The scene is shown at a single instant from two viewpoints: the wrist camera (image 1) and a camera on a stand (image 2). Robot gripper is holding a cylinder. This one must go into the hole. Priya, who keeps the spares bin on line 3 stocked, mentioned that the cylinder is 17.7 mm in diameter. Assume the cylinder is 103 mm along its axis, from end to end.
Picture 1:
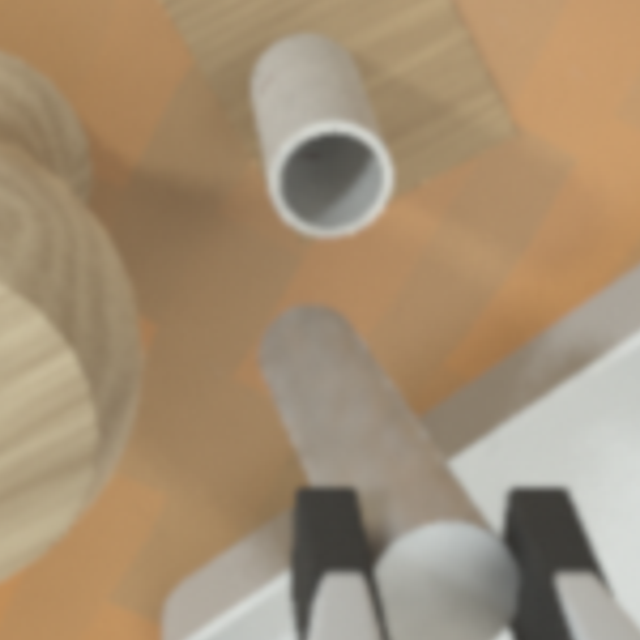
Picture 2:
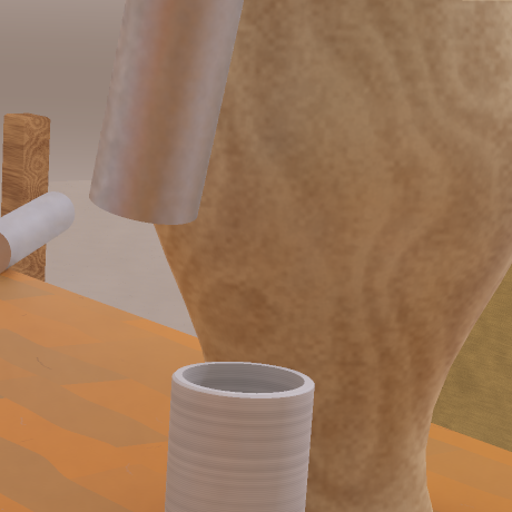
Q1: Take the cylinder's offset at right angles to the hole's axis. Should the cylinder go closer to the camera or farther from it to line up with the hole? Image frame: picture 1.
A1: Closer

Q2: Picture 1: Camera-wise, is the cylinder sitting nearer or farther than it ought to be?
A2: farther

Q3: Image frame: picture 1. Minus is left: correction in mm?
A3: 10.7 mm

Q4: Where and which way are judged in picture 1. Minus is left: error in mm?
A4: -10.7 mm

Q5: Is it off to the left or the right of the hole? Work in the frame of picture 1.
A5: left

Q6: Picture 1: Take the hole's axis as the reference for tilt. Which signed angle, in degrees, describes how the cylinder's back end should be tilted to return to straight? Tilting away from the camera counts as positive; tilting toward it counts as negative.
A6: +10°

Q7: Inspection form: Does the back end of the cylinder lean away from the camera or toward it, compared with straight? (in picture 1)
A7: The back end leans 10° toward the camera.

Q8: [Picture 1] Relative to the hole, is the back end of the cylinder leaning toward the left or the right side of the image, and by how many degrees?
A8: Toward the right side, 6 degrees

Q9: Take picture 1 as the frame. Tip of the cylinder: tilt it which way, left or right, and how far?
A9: 6° to the right
